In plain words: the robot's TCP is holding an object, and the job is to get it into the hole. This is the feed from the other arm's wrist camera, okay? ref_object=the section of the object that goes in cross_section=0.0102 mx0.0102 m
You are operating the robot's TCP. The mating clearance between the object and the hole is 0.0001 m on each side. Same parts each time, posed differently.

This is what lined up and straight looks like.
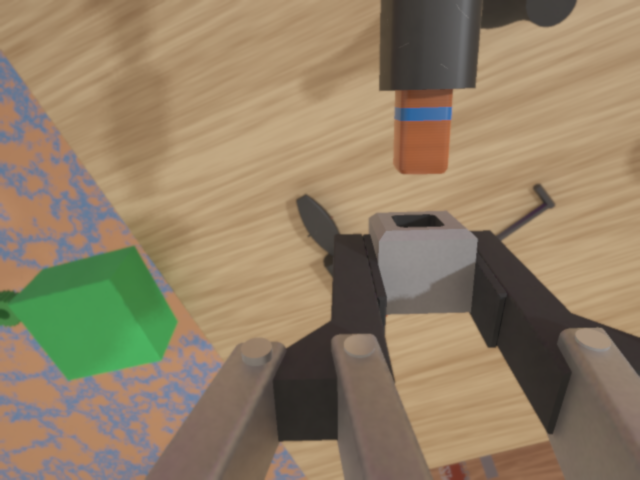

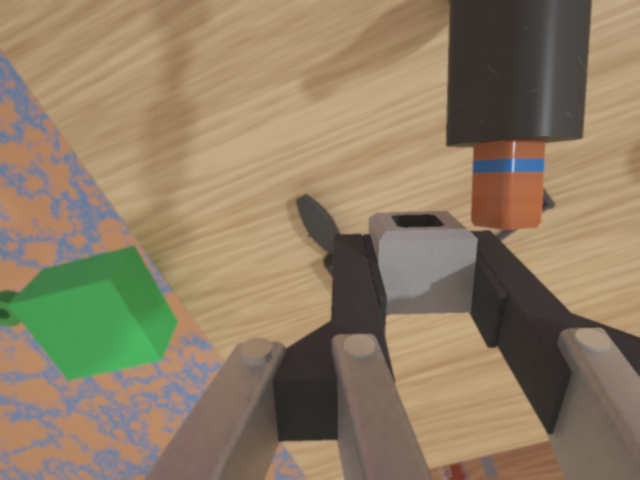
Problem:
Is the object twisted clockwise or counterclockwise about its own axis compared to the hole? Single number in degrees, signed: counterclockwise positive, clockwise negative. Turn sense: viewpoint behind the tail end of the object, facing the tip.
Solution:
23.0

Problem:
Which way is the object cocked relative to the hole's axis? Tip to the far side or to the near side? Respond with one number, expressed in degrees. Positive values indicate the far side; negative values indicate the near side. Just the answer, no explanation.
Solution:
-10.6

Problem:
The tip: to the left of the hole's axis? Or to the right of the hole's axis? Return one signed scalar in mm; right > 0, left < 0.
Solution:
17.8

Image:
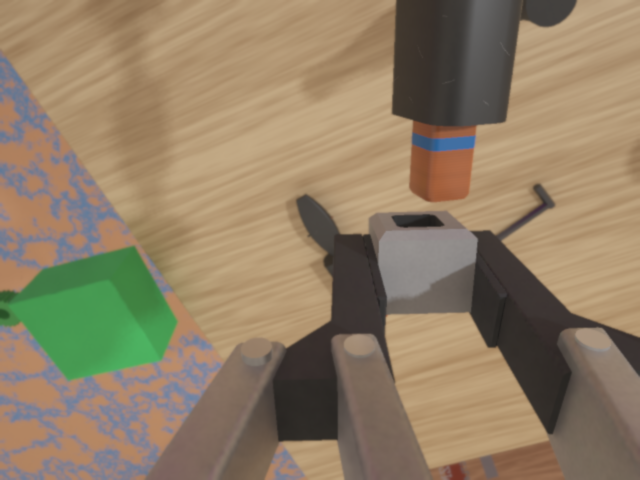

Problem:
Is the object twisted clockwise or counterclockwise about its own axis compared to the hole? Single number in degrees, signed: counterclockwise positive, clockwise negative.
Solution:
14.9

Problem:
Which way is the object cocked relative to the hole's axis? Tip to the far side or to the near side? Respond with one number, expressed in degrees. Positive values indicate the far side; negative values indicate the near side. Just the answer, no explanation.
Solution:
4.5

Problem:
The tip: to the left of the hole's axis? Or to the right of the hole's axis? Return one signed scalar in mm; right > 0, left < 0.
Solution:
4.2

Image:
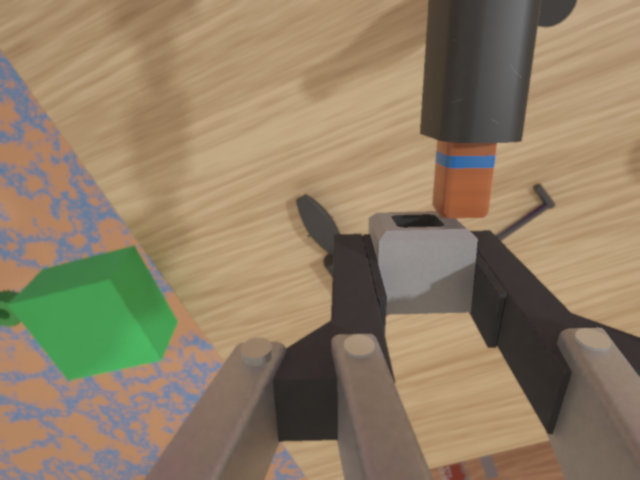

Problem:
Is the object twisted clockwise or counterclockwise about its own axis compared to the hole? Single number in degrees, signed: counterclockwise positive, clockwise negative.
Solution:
1.0

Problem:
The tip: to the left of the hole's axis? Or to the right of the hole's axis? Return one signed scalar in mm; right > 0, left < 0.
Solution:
8.9

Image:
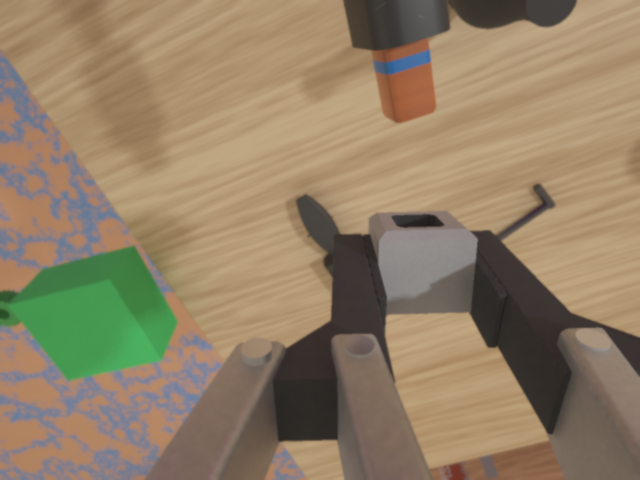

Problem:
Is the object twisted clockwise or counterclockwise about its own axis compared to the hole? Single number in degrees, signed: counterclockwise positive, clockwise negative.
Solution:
10.2

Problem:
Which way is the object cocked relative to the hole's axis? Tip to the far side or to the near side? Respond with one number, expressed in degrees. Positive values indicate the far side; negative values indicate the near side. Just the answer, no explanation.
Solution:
13.1

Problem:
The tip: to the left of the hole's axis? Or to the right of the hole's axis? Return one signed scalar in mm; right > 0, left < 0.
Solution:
-2.6

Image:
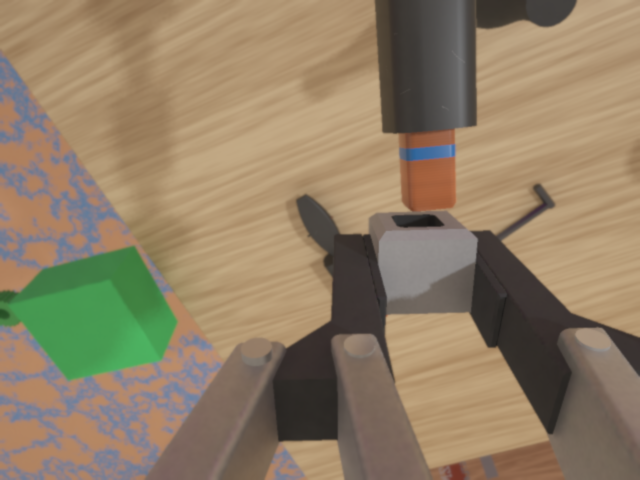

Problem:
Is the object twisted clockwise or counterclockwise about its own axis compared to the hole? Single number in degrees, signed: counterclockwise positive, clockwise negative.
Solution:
1.1

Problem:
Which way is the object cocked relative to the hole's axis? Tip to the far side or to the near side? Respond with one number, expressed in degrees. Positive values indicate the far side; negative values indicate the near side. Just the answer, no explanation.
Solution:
-3.1

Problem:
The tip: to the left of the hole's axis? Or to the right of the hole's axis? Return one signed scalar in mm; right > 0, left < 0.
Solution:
2.2

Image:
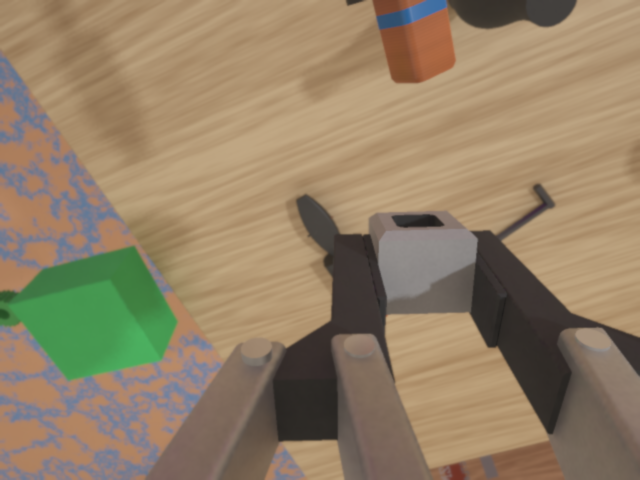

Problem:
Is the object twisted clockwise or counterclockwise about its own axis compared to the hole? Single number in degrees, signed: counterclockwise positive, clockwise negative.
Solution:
24.5

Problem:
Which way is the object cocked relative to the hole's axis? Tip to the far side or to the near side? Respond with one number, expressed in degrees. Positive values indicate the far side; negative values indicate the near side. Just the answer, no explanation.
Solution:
14.4

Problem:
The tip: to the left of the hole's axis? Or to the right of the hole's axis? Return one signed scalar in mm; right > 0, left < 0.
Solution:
0.0

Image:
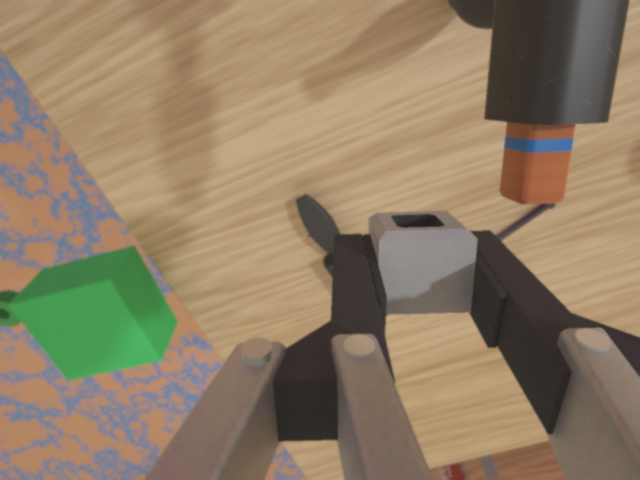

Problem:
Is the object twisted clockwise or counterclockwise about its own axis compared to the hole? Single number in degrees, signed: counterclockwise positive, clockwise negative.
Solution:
6.9

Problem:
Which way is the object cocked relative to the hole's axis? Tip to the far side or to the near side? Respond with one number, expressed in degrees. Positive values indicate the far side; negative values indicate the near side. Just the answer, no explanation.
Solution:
0.0

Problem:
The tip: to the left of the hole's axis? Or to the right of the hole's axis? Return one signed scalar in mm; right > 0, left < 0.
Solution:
23.1
